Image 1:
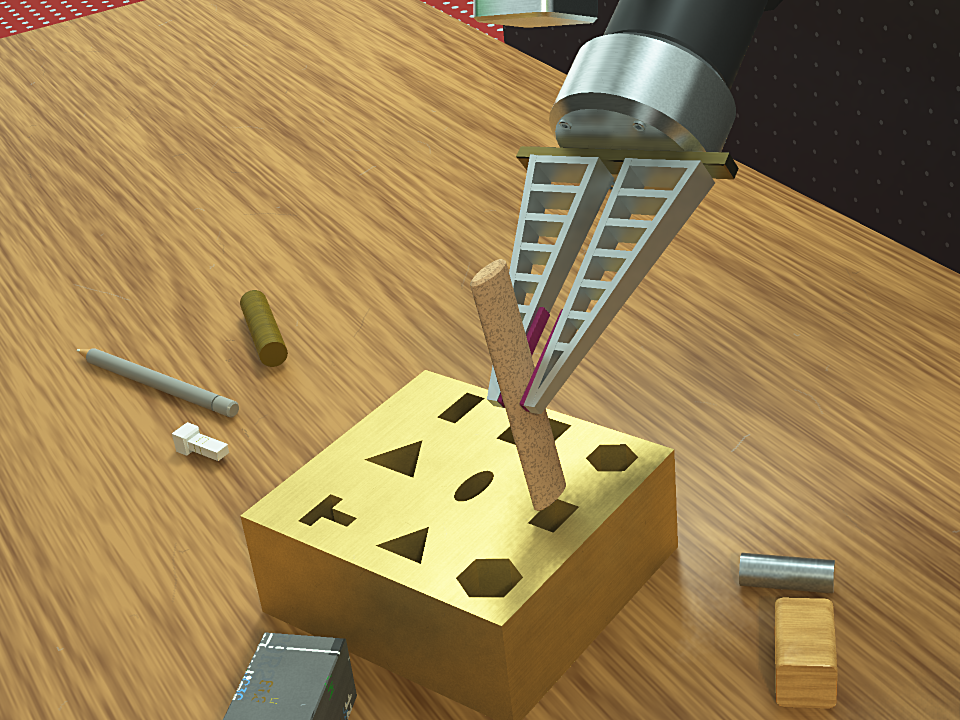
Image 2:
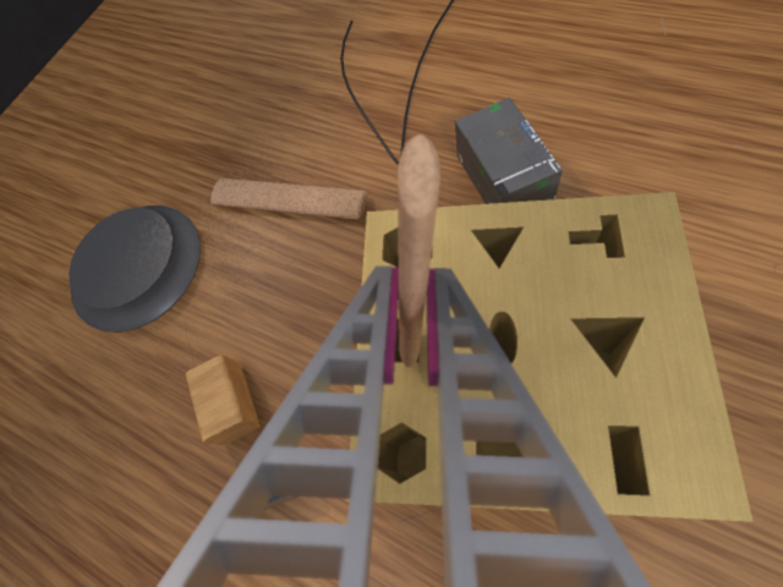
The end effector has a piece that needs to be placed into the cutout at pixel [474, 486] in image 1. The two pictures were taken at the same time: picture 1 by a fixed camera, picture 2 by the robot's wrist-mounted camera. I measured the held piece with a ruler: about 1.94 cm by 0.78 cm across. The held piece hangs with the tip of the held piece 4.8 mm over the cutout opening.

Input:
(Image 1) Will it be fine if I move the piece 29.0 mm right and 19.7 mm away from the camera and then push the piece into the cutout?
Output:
No. That move goes the wrong way. Swing the piece's top 8° right and 4° toward the camera, pivoting on its tip. Shift the piece 29.0 mm left and 19.7 mm away from the camera. Then guide it straight in.
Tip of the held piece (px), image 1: (550, 498)
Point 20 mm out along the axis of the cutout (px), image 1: (468, 444)
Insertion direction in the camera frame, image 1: [0.10, 0.84, 0.53]
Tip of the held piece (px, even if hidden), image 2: (409, 343)
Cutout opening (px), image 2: (503, 338)
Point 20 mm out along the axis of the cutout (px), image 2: (505, 321)
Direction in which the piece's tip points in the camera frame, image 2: [0.02, 0.42, 0.91]
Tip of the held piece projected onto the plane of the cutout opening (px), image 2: (411, 347)
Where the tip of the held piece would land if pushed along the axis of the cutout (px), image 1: (551, 508)
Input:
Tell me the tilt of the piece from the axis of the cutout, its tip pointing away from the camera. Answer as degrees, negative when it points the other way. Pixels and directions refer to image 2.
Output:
-1
